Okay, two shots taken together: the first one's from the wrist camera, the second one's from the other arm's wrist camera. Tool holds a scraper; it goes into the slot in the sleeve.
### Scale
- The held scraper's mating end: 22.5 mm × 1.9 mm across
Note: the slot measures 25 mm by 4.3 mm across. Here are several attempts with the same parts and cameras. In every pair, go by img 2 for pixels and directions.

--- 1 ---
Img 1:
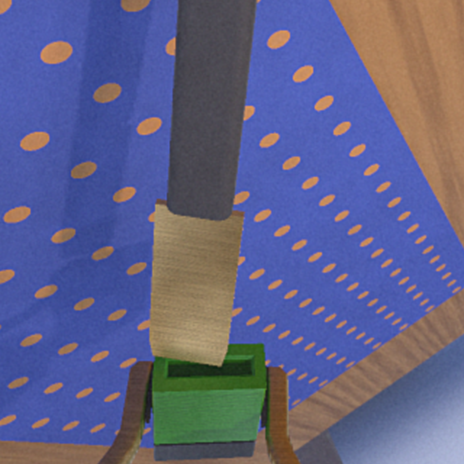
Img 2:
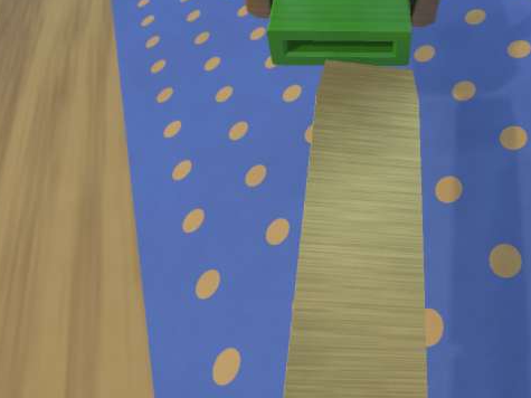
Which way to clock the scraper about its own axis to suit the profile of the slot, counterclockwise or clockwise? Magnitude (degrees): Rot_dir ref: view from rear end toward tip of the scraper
9 degrees counterclockwise
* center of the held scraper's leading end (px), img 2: (369, 65)
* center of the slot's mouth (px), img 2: (340, 49)

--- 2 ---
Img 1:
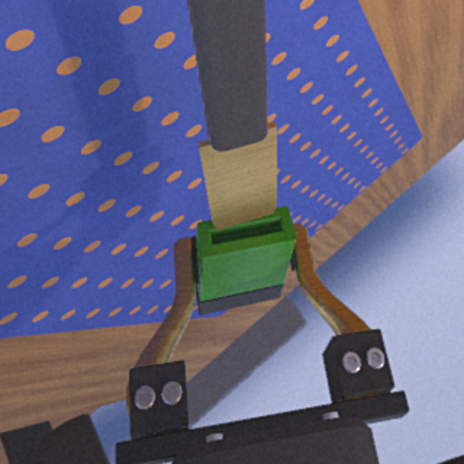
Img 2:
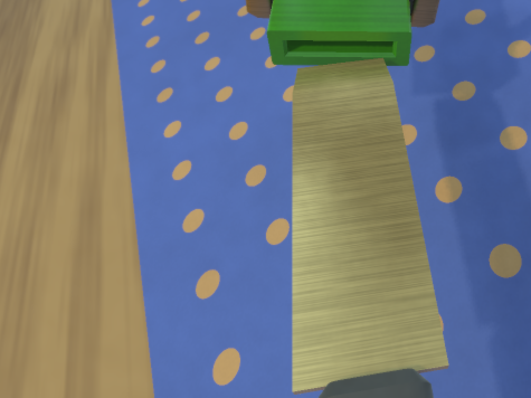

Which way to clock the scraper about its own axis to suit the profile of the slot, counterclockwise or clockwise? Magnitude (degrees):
3 degrees clockwise
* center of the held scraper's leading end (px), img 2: (340, 64)
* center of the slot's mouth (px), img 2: (340, 49)

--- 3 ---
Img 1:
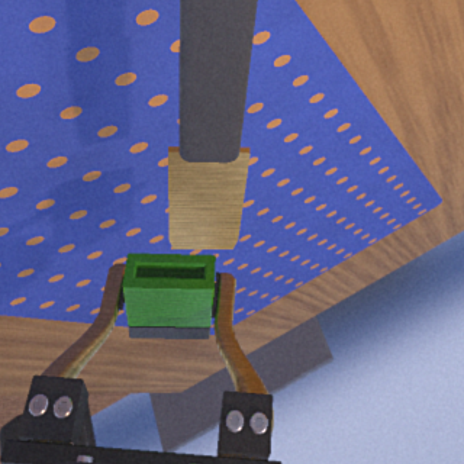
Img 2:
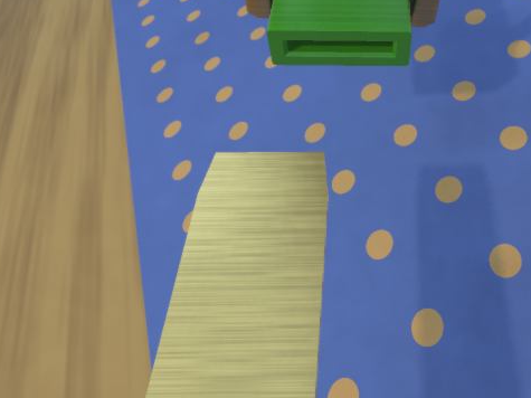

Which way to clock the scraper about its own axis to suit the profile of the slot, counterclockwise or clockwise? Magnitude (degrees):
2 degrees clockwise
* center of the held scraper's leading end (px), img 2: (270, 153)
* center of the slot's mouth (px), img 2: (340, 49)
